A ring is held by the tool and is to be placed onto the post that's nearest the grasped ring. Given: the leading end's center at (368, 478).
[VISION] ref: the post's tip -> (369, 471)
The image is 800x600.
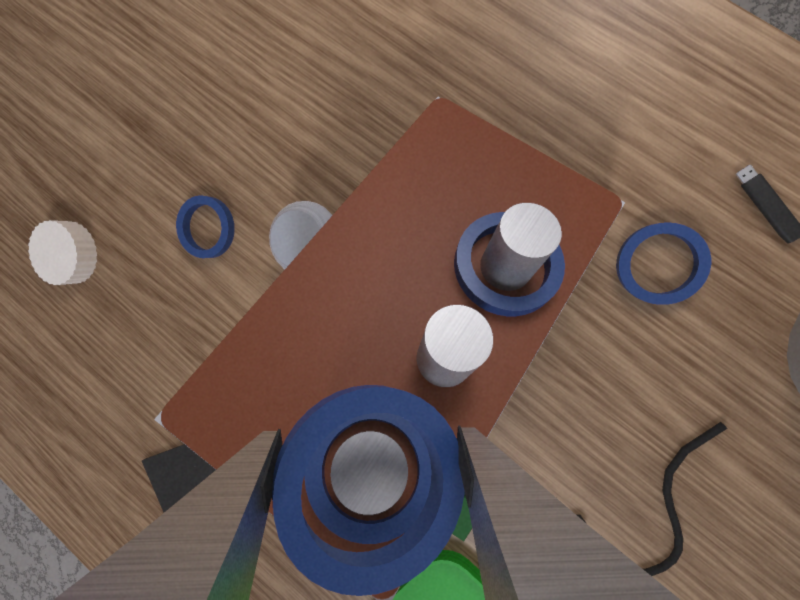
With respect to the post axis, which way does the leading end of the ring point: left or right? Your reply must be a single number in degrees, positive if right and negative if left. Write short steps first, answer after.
Leading end at (368, 478)
10 mm back along its center line: (378, 491)
If it were straight, that would be at (367, 480)
The difference has a component of 11.9 px right
At about 4.36 px/mm, that's 11.9 / 4.36 = 2.7 mm
Its back end leans asin(2.7 / 10) = 16° that way, so its leading end points left
Answer: -16
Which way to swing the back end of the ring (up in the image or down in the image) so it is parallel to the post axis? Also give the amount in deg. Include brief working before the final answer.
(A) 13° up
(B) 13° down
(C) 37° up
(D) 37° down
Leading end at (368, 478)
10 mm back along its center line: (378, 491)
If it were straight, that would be at (367, 480)
The difference has a component of 10.4 px down in the image
At about 4.74 px/mm, that's 10.4 / 4.74 = 2.2 mm
Its back end leans asin(2.2 / 10) = 13° that way, so its leading end points up in the image
Answer: A
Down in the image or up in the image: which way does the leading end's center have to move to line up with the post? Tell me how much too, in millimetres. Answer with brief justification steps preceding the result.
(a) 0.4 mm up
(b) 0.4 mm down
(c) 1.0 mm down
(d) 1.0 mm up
Leading end at (368, 478), post at (369, 471)
Gap along the axis ≈ 20.7 mm
Pushed straight on, it lands at (369, 475)
Its miss has a component of 3.6 px down in the image
Scale that way ≈ 3.63 px/mm
Offset = 3.6 / 3.63 = 1.0 mm
Answer: d
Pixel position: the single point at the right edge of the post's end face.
(407, 471)
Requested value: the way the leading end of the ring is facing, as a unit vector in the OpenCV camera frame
[-0.32, 0.11, 0.94]
